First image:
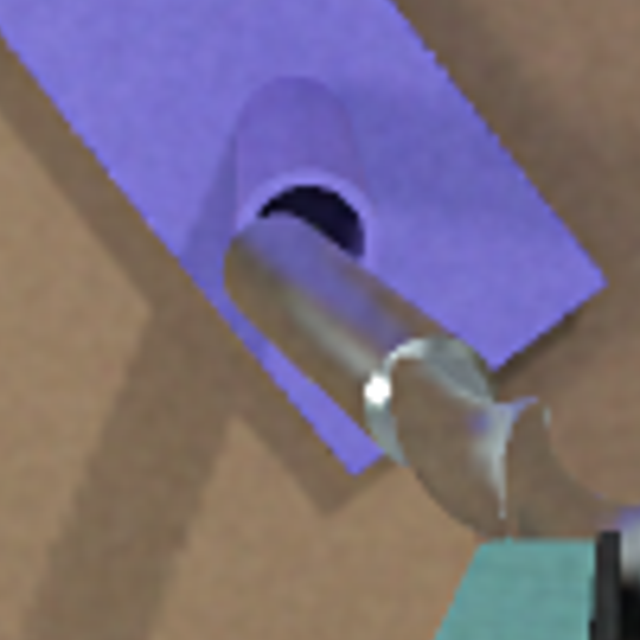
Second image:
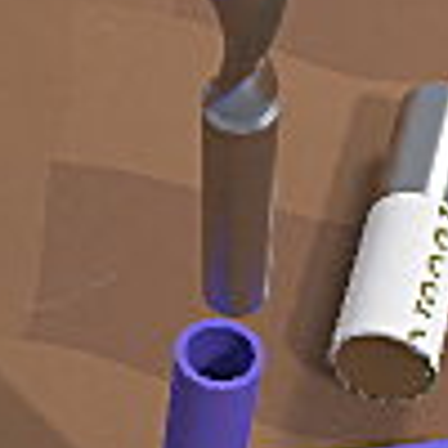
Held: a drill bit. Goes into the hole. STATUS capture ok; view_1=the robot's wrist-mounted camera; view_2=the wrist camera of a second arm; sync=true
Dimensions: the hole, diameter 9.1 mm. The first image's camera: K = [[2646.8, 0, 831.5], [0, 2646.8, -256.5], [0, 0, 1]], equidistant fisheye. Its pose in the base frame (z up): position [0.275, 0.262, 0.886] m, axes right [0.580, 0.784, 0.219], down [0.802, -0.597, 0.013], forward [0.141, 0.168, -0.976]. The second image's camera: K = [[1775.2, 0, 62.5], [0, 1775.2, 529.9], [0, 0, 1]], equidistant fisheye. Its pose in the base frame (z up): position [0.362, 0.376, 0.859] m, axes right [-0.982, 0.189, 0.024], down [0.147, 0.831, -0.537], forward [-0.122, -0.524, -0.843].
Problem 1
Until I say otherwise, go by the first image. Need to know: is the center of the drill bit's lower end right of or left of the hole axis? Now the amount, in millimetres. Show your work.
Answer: Leading end at (274, 267), hole at (307, 241)
Gap along the axis ≈ 9.6 mm
Pushed straight in, it lands at (273, 242)
Its miss has a component of 34.9 px left
Scale that way ≈ 12.61 px/mm
Offset = 34.9 / 12.61 = 2.8 mm
=> left, 2.8 mm
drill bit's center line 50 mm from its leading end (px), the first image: (474, 438)
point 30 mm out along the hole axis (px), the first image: (319, 328)
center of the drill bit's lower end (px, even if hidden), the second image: (235, 291)
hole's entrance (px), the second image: (219, 353)
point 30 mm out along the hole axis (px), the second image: (243, 194)
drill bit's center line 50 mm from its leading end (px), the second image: (241, 55)
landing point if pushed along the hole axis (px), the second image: (227, 338)
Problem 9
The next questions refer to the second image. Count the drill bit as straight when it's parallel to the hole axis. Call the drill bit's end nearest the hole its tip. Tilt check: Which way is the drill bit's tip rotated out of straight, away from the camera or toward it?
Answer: The tip is rotated 12° away from the camera.
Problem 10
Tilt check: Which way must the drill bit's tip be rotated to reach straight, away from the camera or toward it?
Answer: The tip must be rotated 12° toward the camera.
